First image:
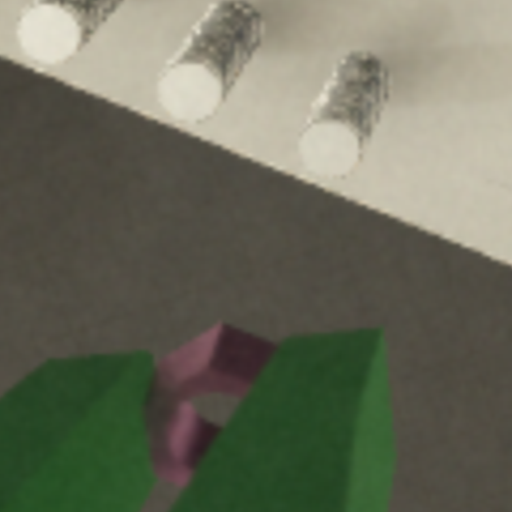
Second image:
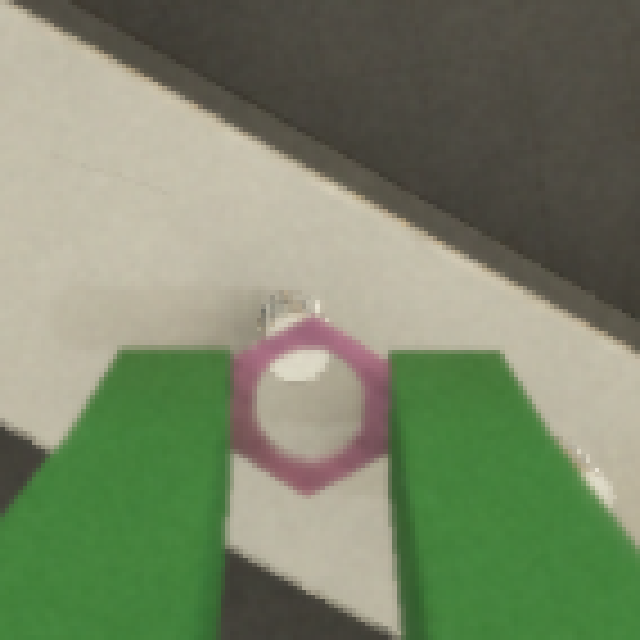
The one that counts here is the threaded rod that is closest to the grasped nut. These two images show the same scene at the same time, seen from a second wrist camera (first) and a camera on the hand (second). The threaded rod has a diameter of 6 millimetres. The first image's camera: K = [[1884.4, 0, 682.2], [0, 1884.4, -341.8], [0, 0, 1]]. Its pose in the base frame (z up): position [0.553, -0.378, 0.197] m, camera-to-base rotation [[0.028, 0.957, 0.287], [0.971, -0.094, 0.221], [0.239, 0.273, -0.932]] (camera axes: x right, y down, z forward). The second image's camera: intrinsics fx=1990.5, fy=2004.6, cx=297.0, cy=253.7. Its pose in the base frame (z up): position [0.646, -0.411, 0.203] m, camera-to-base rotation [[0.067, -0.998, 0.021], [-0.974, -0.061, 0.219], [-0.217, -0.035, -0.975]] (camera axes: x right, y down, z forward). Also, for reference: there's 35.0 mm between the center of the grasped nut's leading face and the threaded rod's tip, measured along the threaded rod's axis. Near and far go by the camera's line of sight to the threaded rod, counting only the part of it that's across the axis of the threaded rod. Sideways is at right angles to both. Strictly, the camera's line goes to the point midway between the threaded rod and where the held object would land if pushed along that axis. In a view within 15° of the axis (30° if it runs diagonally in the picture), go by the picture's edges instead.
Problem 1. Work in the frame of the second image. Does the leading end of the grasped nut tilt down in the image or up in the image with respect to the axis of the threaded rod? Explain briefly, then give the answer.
Leading end at (309, 401)
10 mm back along its center line: (309, 411)
If it were straight, that would be at (314, 431)
The difference has a component of 19.8 px up in the image
At about 17.01 px/mm, that's 19.8 / 17.01 = 1.2 mm
Its rear end leans asin(1.2 / 10) = 7° that way, so its leading end points down in the image
=> Down
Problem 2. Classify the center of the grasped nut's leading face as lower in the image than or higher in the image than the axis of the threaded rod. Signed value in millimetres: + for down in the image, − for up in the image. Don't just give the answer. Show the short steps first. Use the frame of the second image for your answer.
Leading end at (309, 401), threaded rod at (296, 348)
Gap along the axis ≈ 35.0 mm
Pushed straight on, it lands at (296, 325)
Its miss has a component of 23.5 px up in the image
Scale that way ≈ 12.32 px/mm
Offset = 23.5 / 12.32 = 1.9 mm
=> -1.9
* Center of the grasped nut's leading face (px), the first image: (233, 387)
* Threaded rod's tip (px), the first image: (329, 149)
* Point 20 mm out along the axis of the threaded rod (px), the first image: (278, 258)
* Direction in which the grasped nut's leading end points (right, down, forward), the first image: [-0.03, -0.28, 0.96]
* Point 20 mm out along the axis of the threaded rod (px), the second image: (302, 390)
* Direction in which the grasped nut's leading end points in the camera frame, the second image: [0.01, 0.02, 1.00]
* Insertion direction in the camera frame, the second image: [-0.02, -0.10, 0.99]
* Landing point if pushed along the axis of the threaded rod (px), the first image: (331, 169)
